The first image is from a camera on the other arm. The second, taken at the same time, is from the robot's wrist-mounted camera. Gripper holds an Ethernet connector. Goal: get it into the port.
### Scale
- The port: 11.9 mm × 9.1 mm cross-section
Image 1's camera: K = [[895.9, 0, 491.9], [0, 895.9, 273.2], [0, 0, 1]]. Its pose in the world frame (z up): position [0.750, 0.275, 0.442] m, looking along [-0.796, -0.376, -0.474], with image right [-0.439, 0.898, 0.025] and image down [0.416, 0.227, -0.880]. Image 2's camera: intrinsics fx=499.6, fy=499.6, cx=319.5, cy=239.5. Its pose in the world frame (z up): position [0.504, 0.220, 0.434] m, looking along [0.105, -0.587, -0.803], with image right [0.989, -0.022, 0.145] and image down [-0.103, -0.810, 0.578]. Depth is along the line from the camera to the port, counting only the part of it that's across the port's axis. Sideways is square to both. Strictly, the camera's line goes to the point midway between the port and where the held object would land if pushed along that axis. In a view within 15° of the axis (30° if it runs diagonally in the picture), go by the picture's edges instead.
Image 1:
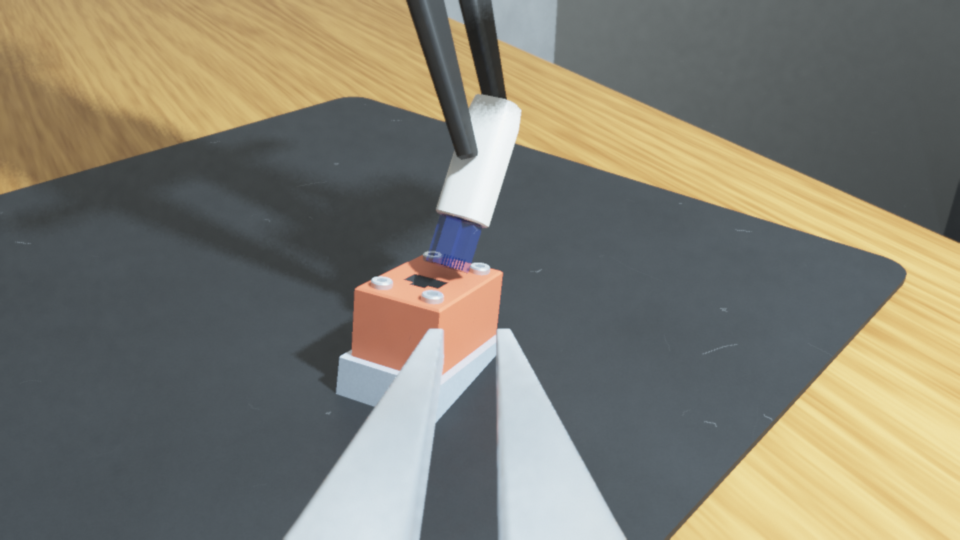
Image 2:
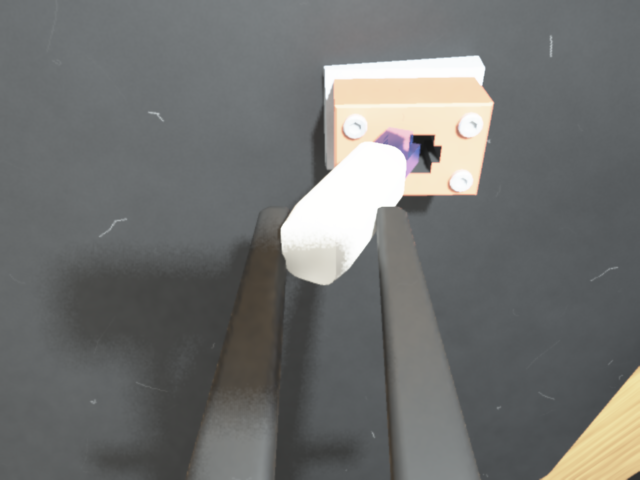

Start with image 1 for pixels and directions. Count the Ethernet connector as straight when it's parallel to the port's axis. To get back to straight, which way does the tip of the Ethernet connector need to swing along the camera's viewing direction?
Away from the camera

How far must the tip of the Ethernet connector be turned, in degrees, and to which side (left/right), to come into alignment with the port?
13 degrees, right

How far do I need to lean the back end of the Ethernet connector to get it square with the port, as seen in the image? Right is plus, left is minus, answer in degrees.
-13°

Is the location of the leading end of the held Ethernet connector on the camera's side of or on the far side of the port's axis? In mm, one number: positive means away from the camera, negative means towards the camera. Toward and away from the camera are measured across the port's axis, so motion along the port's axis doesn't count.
4.1

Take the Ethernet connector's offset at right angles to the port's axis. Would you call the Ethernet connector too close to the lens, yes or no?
No
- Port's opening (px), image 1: [426, 281]
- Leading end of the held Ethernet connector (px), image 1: [446, 267]
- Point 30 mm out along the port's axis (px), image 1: [433, 183]
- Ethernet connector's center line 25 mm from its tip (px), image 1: [471, 188]
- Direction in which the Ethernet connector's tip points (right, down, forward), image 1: [-0.29, 0.95, -0.06]
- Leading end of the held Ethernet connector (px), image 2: [399, 149]
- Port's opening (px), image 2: [420, 154]
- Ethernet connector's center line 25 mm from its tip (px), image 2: [363, 190]
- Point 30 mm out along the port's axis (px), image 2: [439, 213]
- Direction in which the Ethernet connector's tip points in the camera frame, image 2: [0.45, -0.51, 0.73]
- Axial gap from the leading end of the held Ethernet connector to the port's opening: 3.4 mm
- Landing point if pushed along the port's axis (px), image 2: [398, 143]
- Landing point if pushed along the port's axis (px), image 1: [445, 277]

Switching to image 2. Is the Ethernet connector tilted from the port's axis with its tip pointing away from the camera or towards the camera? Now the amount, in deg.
10 deg away
